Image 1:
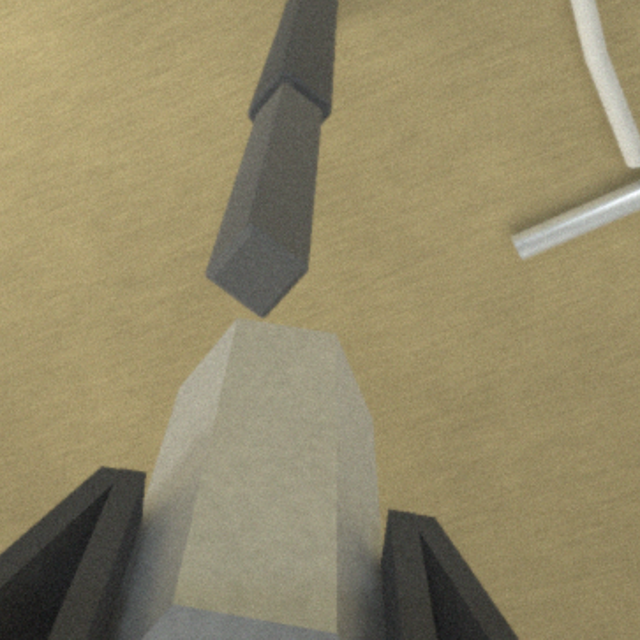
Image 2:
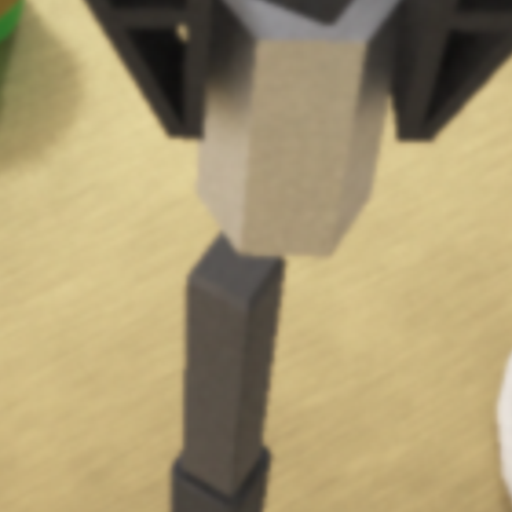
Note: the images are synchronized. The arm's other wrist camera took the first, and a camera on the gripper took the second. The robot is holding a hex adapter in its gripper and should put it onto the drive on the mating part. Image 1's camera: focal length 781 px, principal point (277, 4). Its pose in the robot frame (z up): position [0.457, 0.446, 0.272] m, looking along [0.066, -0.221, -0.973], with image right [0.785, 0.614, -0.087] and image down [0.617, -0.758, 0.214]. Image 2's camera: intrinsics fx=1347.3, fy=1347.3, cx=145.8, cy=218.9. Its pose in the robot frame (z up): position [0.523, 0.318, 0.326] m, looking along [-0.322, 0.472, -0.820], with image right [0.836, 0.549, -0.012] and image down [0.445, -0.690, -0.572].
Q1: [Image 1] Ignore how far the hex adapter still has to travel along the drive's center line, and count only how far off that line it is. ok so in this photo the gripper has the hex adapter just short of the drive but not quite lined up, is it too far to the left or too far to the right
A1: too far to the right
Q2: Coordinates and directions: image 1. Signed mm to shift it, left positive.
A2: 4.4 mm
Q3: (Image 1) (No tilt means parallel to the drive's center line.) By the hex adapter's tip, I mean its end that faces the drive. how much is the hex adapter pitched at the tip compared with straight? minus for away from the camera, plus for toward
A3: -4.5°
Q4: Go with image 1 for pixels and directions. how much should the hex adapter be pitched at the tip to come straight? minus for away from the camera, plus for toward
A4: +4.5°
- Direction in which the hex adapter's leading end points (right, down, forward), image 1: [0.07, -0.14, 0.99]
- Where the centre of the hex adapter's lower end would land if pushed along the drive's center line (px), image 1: (288, 298)
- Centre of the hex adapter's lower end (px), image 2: (282, 198)
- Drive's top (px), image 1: (255, 275)
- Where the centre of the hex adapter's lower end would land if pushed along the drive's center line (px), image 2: (272, 282)
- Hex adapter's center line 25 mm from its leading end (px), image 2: (302, 31)
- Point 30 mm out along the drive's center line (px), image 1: (214, 473)
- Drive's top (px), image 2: (236, 265)
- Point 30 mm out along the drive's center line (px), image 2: (249, 109)
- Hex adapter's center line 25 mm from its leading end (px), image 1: (248, 636)
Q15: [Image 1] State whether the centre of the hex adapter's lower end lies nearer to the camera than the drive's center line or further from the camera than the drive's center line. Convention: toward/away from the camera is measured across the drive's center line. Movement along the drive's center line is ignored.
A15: Further
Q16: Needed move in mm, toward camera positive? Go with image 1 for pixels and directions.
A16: 2.2 mm
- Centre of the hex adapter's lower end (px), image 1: (275, 401)
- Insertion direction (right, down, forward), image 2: [0.01, 0.57, 0.82]
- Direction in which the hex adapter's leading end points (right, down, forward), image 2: [0.00, 0.63, 0.77]
